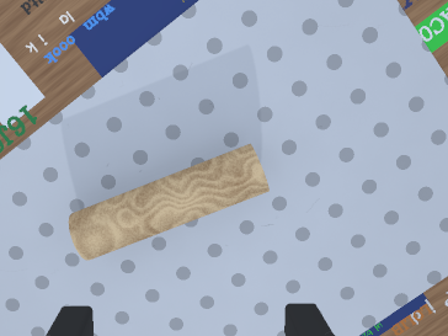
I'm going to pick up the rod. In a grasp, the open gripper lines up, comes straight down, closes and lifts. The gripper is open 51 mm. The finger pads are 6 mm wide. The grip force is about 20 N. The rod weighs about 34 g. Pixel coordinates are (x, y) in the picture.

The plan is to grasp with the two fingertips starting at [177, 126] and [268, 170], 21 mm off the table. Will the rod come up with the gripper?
No
